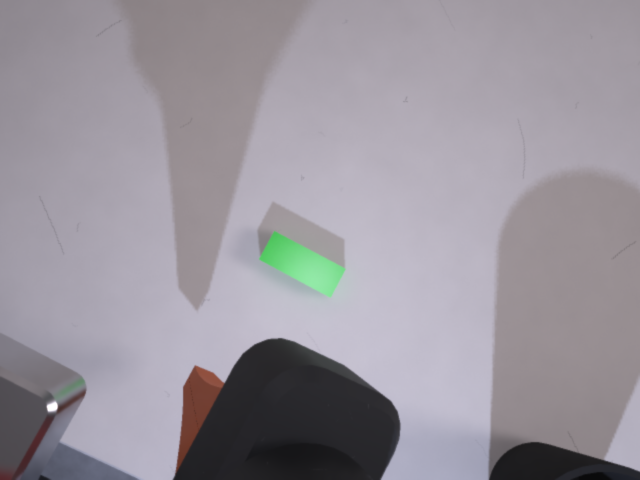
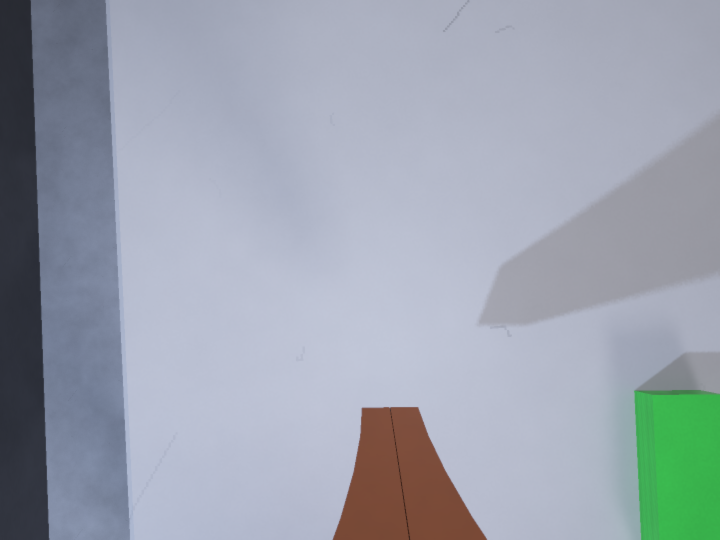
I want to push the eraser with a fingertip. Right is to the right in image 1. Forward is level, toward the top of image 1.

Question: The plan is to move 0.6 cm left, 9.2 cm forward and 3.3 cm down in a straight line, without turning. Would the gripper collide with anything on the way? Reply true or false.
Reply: true
